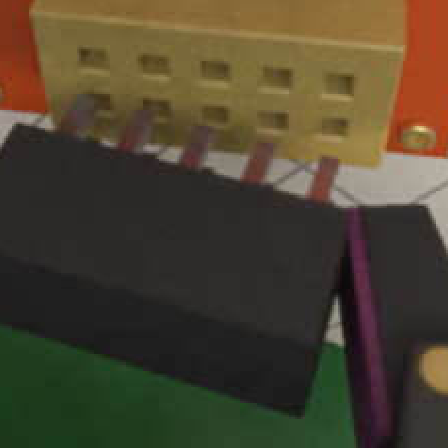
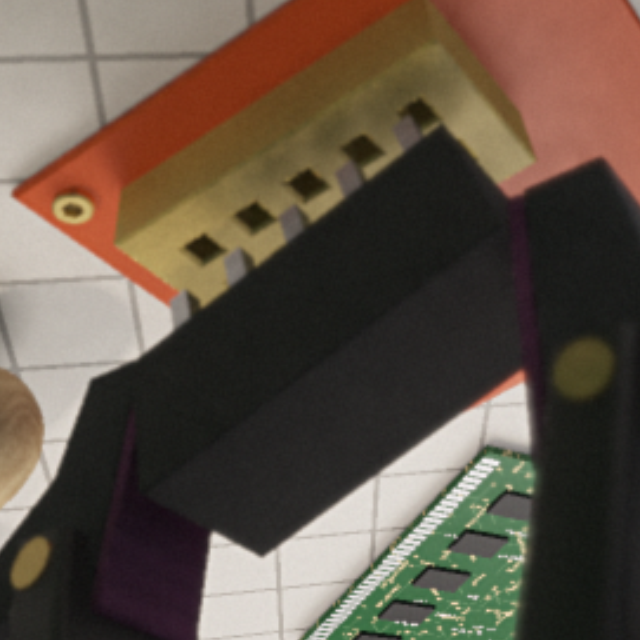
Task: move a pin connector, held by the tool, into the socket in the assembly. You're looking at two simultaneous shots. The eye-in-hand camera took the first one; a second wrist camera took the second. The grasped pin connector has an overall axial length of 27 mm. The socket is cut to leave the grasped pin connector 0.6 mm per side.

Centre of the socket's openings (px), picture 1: [213, 96]
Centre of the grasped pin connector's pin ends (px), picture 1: [205, 152]
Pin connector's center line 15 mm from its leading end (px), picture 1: [163, 244]
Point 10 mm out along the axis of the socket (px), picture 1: [201, 152]
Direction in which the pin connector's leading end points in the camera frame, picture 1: [0.31, -0.69, 0.66]
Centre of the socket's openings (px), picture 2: [326, 204]
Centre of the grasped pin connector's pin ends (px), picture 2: [315, 235]
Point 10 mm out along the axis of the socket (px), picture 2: [333, 263]
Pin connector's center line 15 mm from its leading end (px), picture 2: [344, 322]
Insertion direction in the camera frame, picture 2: [-0.15, -0.64, 0.75]
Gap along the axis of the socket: 7.5 mm
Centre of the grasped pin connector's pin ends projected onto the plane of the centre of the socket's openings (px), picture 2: [311, 191]
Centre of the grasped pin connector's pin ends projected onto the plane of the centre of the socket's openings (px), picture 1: [214, 111]
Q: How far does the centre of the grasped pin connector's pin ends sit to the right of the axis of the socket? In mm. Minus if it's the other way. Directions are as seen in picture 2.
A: -1.6
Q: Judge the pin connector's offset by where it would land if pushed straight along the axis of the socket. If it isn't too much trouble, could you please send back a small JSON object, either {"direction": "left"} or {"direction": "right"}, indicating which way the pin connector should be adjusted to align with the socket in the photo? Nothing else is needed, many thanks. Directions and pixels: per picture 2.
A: {"direction": "right"}
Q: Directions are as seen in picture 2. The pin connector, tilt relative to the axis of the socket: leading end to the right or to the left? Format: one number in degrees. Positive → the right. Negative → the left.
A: -8.3
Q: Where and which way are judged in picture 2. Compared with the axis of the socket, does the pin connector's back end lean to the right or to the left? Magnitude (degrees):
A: 8.3° right
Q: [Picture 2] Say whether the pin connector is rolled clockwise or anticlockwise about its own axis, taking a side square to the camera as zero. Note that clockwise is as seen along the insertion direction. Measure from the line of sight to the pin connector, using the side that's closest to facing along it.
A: Anticlockwise
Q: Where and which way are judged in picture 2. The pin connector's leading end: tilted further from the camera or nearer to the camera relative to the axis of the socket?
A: Further
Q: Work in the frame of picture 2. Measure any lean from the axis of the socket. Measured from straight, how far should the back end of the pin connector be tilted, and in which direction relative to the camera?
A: 6.1°, away from the camera
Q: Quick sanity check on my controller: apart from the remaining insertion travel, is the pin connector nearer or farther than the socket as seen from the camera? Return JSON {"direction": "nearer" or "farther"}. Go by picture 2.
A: {"direction": "nearer"}
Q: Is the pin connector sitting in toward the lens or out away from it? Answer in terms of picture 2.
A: in
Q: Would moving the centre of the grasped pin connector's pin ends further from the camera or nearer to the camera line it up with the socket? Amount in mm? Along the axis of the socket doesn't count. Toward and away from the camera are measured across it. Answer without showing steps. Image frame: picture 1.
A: 2.8 mm nearer
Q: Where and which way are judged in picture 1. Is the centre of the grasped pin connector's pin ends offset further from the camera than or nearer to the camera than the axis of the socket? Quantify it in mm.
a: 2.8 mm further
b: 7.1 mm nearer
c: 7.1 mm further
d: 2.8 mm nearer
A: a
